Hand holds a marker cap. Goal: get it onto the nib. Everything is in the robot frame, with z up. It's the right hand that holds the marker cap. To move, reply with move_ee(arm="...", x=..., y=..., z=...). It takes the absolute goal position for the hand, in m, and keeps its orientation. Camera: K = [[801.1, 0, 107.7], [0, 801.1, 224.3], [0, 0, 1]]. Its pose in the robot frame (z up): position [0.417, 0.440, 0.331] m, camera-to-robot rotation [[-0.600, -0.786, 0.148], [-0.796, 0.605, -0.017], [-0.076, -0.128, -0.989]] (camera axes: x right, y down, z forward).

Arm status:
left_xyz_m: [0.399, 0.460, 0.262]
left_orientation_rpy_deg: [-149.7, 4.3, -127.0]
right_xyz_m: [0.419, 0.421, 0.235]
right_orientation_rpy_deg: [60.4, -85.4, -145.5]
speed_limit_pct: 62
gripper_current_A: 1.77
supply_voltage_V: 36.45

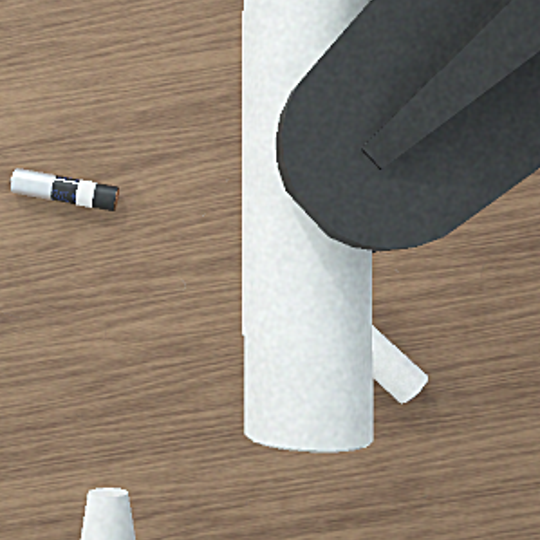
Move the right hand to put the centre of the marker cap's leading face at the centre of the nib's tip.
move_ee(arm="right", x=0.431, y=0.439, z=0.262)
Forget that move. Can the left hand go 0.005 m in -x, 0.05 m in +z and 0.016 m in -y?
move_ee(arm="left", x=0.394, y=0.444, z=0.312)
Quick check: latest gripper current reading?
1.77 A
